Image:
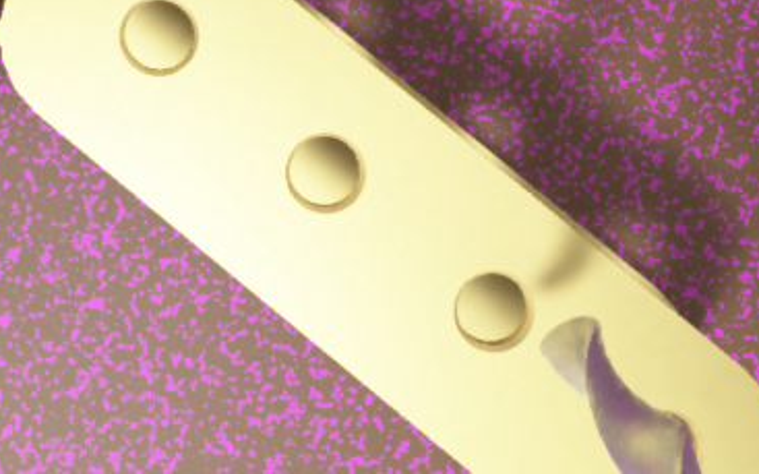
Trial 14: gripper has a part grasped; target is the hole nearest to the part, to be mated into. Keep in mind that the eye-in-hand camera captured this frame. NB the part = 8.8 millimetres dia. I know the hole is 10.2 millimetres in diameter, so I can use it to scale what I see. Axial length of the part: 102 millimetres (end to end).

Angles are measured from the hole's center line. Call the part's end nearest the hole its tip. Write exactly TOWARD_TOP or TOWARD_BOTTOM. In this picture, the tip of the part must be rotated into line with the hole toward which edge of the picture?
TOWARD_BOTTOM
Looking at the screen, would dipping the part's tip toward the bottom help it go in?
Yes
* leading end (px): (569, 335)
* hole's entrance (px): (494, 311)
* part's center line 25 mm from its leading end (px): (661, 459)
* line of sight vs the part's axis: 33°
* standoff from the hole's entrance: 7.7 mm
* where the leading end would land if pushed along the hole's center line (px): (548, 308)
